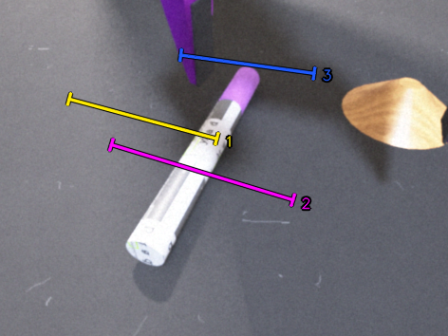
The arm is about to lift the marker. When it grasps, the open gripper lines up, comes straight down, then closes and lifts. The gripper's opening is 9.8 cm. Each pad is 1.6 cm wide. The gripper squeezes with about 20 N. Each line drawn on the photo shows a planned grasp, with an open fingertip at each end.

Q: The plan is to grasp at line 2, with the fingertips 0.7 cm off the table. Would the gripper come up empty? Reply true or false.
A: false
